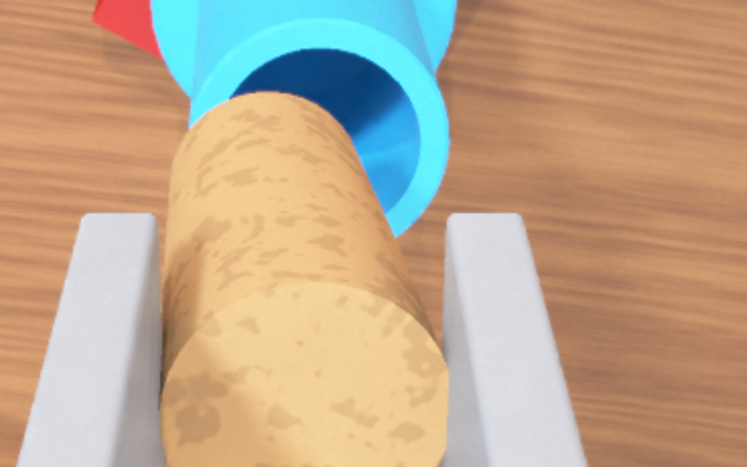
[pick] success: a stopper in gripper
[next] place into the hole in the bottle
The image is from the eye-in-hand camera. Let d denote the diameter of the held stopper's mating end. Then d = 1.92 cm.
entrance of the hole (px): (319,145)
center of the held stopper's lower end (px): (265,182)
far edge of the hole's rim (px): (324,238)
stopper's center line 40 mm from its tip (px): (304,399)
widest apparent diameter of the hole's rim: 204 px
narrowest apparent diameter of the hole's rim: 190 px
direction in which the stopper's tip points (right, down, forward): [-0.09, -0.40, 0.91]
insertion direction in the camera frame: [-0.03, -0.40, 0.92]
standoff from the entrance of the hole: 9.6 mm
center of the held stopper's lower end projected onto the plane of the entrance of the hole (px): (264,144)
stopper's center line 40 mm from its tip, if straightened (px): (271,399)
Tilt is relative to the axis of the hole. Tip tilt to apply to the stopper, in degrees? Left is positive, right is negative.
-3°
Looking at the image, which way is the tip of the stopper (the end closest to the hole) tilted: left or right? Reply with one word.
left
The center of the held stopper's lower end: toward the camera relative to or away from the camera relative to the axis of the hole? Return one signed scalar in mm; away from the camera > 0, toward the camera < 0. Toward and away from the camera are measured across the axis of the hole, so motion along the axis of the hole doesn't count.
-0.5
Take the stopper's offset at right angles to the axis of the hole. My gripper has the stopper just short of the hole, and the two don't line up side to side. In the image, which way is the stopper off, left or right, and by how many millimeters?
Left, 5.2 mm
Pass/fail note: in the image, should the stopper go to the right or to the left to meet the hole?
To the right
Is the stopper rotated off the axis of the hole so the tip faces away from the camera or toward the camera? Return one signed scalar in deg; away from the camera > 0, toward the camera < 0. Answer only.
0
